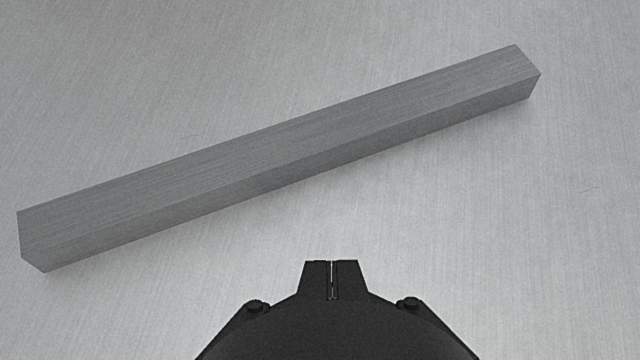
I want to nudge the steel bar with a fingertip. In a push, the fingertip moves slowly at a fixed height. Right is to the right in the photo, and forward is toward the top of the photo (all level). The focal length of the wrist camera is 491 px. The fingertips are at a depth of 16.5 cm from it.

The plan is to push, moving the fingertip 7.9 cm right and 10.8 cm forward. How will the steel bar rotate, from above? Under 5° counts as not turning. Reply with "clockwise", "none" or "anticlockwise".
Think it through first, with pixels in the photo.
The push goes from (331, 272) to (504, 39).
In the photo, it goes mostly up.
The center of mass is at (299, 148).
The push's line passes right of the center of mass.
Pushing up, right of the center of mass, turns it counterclockwise.
Answer: anticlockwise
